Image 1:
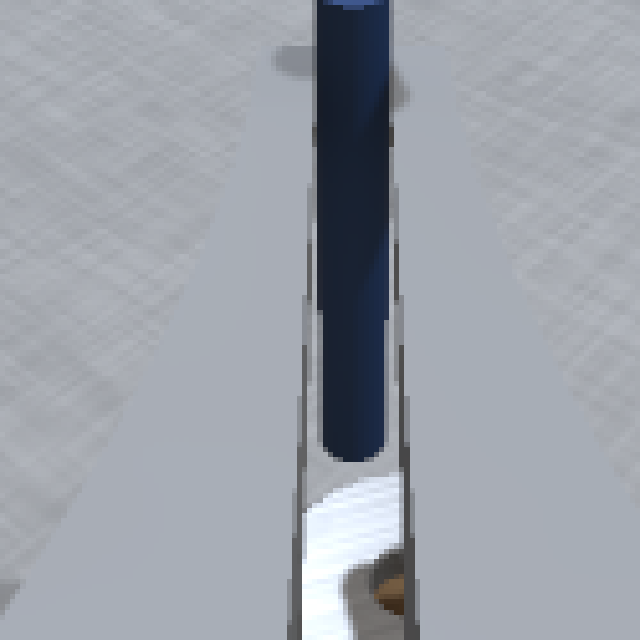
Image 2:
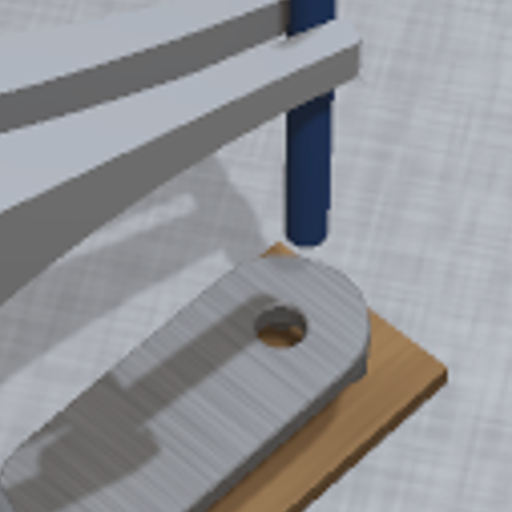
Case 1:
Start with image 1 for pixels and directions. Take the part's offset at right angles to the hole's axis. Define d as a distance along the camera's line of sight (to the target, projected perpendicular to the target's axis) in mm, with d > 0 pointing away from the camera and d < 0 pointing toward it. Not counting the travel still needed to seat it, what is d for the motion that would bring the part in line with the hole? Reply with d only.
-7.0
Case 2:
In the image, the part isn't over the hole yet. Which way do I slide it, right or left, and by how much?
Right, 5.7 mm
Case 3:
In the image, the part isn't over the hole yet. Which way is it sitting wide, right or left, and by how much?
Left, 5.7 mm
